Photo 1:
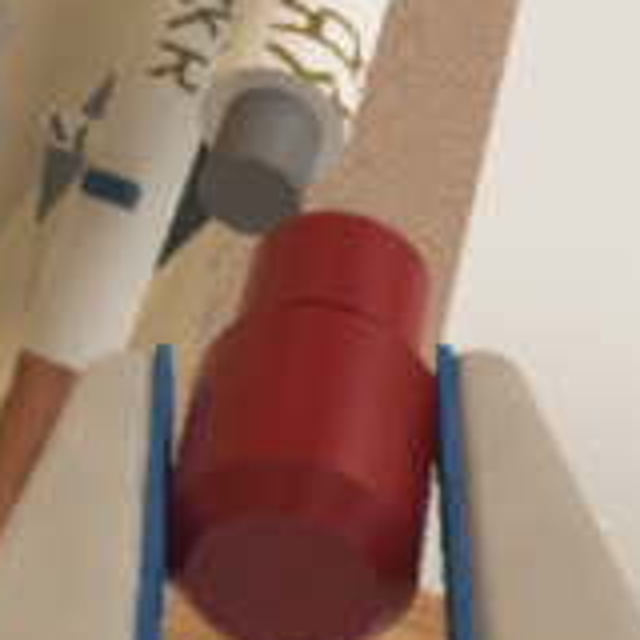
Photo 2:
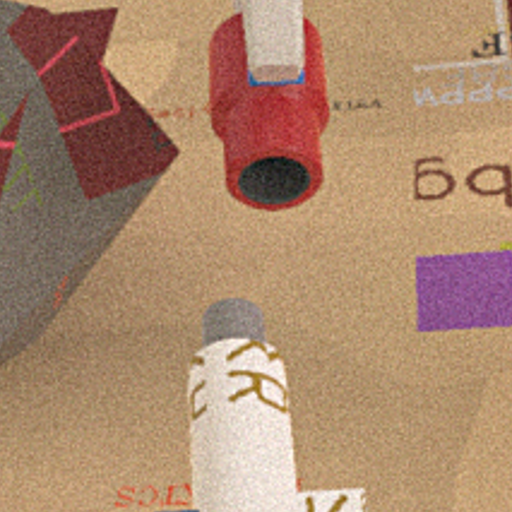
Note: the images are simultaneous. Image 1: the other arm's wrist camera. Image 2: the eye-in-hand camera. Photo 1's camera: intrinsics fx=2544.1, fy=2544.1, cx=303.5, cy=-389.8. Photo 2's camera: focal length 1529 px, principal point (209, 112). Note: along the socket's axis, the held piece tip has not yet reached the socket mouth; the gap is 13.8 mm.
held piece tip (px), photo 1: (250, 197)
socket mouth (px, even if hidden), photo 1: (340, 280)
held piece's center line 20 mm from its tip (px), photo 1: (305, 24)
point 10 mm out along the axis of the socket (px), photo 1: (359, 179)
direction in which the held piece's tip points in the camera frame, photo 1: [-0.19, 0.46, -0.87]
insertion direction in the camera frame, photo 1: [-0.14, 0.45, -0.88]
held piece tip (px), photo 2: (232, 317)
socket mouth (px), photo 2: (274, 180)
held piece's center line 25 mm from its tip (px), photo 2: (245, 502)
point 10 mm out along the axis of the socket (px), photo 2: (278, 245)
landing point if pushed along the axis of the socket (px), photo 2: (229, 226)
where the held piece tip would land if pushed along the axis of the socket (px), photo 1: (215, 335)

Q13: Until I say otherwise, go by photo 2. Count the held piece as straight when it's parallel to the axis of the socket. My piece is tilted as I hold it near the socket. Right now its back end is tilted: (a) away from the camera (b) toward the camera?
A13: b

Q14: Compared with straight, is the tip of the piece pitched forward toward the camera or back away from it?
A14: The tip is pitched back away from the camera.

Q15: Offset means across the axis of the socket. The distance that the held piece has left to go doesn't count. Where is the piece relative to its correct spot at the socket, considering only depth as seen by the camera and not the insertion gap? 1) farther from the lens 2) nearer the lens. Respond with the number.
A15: 1

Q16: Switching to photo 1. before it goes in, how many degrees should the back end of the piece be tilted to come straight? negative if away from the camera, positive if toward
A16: -2°

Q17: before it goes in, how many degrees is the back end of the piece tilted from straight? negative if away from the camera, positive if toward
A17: +2°

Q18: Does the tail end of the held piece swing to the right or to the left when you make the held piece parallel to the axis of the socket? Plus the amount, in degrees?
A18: left, 3°

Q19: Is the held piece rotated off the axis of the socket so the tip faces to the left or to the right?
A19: left

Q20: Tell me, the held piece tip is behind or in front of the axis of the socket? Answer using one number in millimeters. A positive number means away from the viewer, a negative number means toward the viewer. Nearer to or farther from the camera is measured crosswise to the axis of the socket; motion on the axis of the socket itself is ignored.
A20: 7.0
